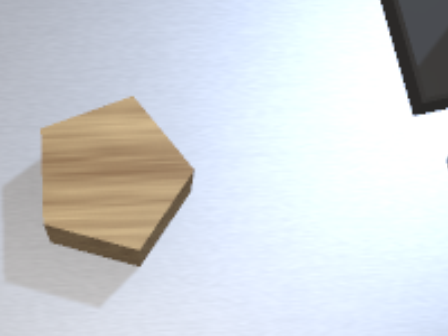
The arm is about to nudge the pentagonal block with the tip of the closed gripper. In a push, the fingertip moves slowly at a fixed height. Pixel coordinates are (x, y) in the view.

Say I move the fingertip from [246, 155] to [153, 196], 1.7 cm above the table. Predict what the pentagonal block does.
It slides, and turns clockwise by about 25° (seen from above).
